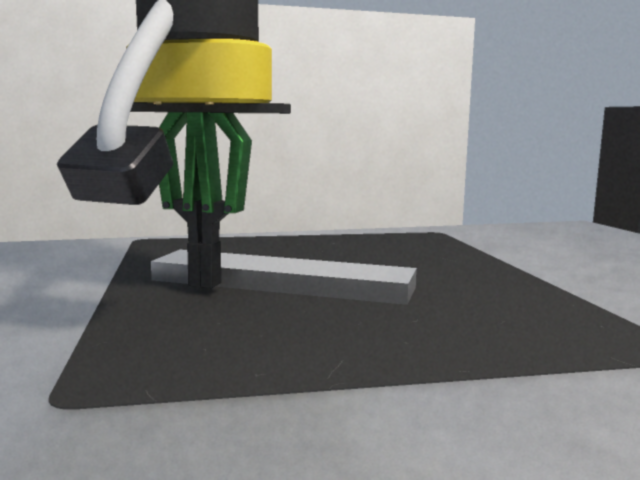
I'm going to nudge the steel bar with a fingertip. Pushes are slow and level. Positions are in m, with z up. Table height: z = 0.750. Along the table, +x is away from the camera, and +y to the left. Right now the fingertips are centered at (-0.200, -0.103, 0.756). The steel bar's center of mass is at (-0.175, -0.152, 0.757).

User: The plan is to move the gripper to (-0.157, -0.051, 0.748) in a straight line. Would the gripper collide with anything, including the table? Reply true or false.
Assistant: true
